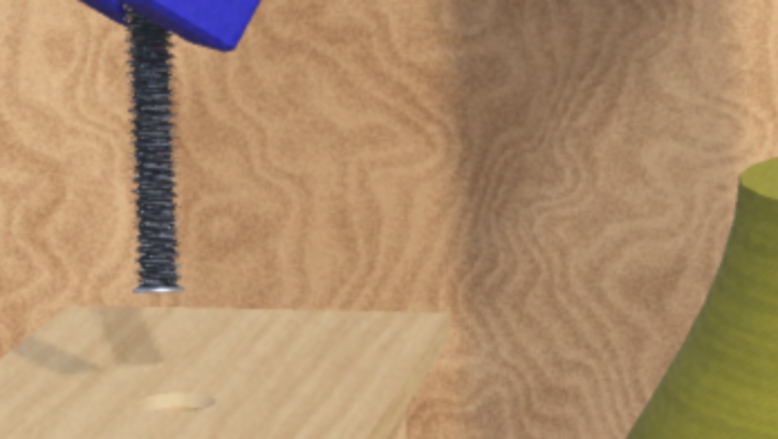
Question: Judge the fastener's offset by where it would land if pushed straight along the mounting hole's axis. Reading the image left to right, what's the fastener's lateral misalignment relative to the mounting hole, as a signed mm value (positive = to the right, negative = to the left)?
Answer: -1.0 mm
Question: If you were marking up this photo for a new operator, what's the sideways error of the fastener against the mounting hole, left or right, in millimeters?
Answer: Left, 1.0 mm
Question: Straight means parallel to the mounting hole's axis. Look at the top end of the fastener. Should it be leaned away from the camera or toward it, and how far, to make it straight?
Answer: Toward the camera, 11.6 degrees
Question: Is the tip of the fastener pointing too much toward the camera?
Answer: Yes
